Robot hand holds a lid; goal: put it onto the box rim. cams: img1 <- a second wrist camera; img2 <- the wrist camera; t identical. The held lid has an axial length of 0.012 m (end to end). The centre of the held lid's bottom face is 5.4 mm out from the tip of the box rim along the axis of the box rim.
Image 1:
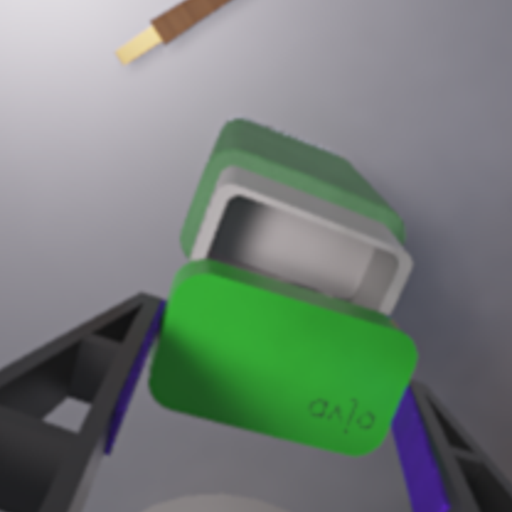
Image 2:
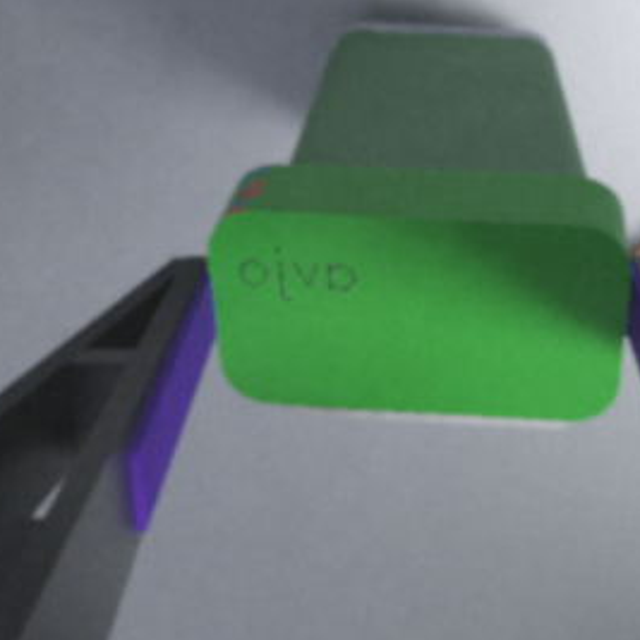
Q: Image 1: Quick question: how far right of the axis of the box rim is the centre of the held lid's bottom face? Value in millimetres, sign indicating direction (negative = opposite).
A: -7
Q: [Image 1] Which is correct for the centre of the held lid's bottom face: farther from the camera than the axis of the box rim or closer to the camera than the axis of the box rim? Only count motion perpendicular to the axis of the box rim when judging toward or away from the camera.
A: Farther
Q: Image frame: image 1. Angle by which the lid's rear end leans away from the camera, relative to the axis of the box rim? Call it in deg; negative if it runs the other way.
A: -2
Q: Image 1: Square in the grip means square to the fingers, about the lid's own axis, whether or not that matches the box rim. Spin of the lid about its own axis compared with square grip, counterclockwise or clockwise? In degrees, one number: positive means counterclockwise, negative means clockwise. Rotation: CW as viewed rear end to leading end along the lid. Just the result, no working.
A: 0
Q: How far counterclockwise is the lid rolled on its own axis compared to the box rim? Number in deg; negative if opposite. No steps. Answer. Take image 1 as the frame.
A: 2
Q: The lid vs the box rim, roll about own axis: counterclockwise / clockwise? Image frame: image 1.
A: Counterclockwise
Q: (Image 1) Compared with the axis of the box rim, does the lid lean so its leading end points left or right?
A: Left
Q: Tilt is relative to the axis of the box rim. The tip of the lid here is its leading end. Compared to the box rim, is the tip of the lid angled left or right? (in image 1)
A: Left.
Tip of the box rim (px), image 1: (300, 267)
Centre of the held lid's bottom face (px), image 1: (276, 348)
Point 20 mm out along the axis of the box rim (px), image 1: (309, 301)
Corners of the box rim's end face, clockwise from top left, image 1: (220, 179), (417, 256), (373, 348), (183, 279)
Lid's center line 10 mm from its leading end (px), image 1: (283, 367)
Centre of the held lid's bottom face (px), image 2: (426, 265)
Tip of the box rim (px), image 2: (429, 354)
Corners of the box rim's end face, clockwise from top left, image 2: (271, 275), (595, 291), (579, 429), (273, 414)
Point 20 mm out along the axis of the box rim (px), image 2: (425, 443)
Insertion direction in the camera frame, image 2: [0.03, -0.41, 0.91]
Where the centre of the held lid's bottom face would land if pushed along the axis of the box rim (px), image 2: (427, 246)
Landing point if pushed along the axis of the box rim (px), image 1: (275, 338)
